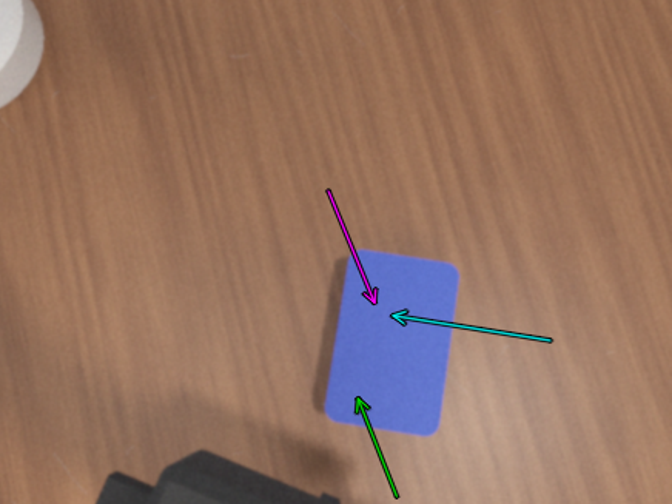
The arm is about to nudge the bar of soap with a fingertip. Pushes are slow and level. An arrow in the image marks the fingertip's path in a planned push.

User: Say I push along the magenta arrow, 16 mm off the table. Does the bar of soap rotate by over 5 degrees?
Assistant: No
